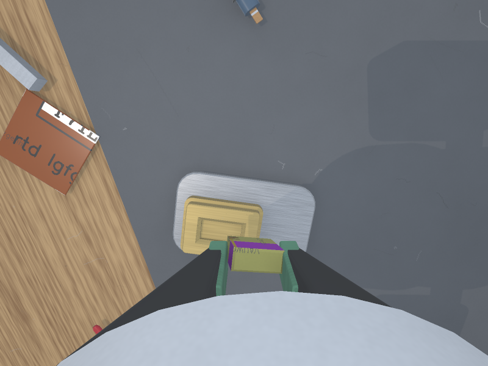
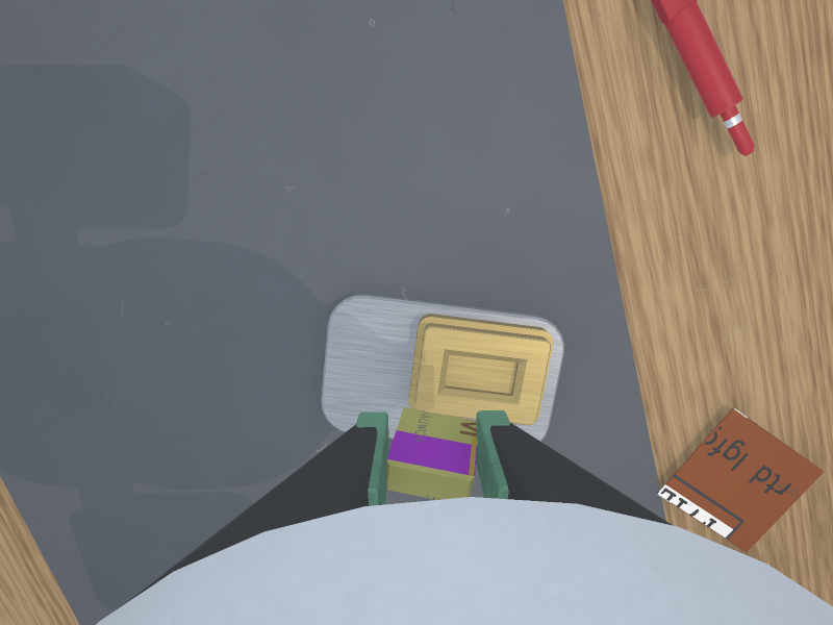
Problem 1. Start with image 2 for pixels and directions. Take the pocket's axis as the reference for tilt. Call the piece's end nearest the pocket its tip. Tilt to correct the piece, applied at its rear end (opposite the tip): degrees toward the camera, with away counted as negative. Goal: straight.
9°
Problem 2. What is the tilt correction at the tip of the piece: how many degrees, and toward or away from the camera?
9° away from the camera
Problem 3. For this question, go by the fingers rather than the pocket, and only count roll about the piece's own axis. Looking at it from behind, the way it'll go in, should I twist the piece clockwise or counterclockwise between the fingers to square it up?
counterclockwise
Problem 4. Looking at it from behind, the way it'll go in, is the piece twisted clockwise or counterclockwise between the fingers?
clockwise
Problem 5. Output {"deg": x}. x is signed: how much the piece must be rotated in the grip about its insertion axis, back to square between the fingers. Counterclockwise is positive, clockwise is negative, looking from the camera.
{"deg": 6}
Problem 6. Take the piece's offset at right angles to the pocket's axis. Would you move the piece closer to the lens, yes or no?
Yes
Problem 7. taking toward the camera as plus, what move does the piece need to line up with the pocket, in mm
+0.8 mm
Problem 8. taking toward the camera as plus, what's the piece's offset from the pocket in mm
-0.8 mm
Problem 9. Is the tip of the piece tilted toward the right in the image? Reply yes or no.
yes
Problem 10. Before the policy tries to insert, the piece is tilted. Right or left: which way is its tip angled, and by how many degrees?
Right, 12 degrees
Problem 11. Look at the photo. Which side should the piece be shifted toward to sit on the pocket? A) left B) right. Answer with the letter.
B
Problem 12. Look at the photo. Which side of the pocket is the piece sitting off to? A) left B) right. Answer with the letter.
A
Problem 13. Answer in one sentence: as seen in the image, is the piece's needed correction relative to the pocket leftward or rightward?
Its needed correction is rightward.
